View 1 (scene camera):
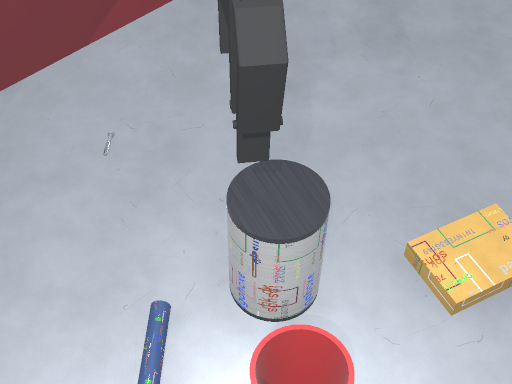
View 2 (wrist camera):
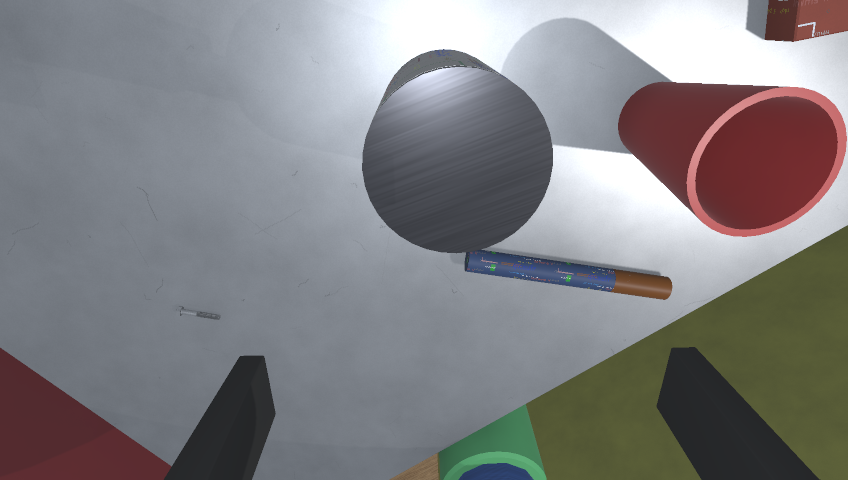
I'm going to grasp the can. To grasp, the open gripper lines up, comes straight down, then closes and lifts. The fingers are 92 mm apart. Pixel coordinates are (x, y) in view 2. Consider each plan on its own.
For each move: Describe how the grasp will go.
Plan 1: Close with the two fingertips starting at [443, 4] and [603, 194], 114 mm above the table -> The fingers miss it, and close on air.
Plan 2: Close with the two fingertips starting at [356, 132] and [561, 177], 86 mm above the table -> It's held firmly, and lifts cleanly.
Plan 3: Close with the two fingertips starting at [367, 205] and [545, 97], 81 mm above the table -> It's held firmly, and lifts cleanly.
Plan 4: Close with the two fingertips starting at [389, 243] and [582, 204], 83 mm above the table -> A finger catches its edge, and pushes it aside.
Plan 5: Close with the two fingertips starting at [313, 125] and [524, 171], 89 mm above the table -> A finger hits the can on the way in.
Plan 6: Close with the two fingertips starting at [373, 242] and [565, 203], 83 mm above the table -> It slips out as the fingers close.
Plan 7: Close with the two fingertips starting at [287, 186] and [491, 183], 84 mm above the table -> A finger hits the can on the way in.
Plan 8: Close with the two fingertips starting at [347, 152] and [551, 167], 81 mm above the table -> It's held firmly, and lifts cleanly.
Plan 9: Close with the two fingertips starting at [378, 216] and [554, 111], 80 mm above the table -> It's held firmly, and lifts cleanly.
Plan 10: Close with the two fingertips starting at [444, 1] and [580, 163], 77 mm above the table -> It slips out as the fingers close.
